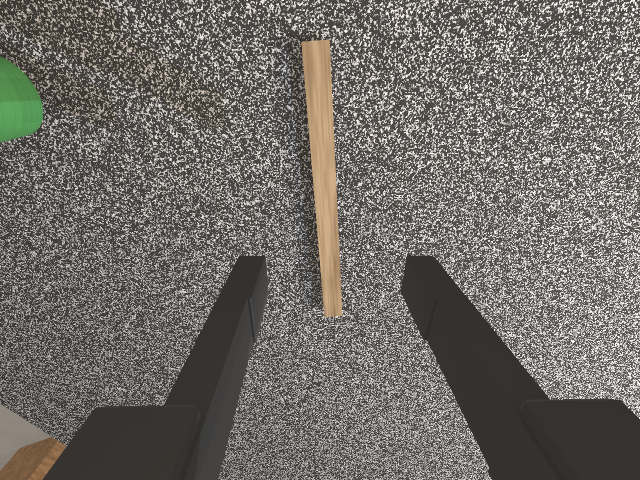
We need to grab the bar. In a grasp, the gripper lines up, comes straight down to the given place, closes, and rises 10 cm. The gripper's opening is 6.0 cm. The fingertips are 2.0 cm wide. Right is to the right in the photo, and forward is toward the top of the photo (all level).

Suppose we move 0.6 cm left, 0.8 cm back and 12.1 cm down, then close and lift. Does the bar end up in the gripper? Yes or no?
Yes
